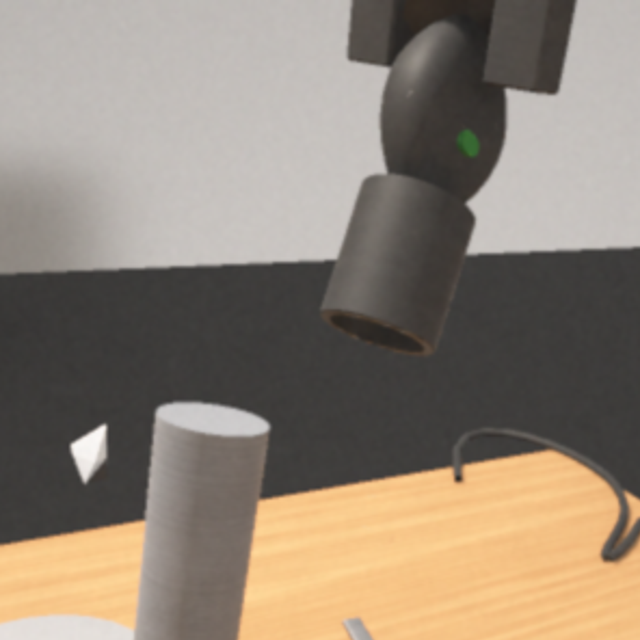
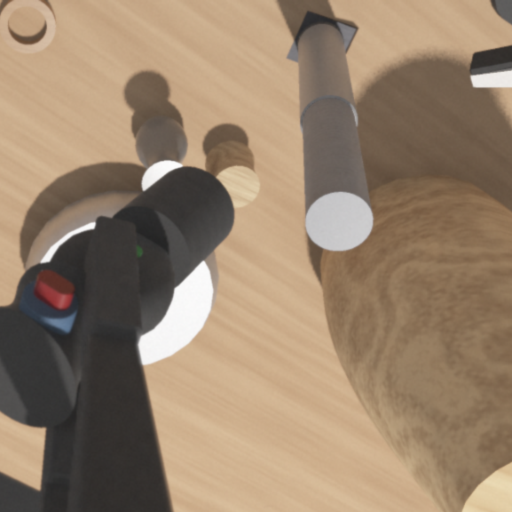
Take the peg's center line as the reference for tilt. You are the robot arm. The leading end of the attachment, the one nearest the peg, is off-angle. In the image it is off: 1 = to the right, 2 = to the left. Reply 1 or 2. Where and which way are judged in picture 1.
2
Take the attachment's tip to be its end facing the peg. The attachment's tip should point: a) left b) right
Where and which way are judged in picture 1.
b
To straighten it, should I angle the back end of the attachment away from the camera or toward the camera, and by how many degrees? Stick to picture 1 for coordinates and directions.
Toward the camera, 19 degrees
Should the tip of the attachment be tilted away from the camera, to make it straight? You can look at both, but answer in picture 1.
Yes
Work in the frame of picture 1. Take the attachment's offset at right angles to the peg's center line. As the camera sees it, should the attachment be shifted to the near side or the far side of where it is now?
the near side
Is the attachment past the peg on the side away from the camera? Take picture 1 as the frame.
Yes
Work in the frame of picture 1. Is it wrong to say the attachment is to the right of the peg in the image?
No
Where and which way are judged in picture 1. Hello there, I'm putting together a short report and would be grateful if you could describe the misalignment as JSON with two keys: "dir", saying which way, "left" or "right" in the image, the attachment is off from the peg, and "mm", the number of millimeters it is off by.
{"dir": "right", "mm": 22.0}
